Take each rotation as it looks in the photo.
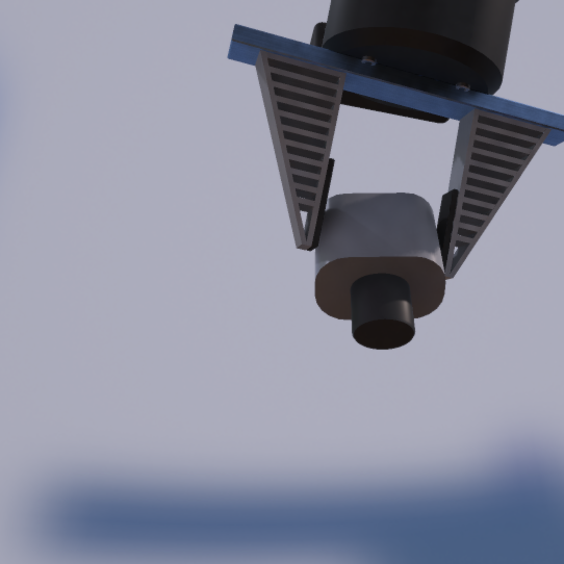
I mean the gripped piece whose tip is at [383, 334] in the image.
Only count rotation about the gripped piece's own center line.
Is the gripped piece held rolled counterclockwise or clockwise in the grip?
counterclockwise
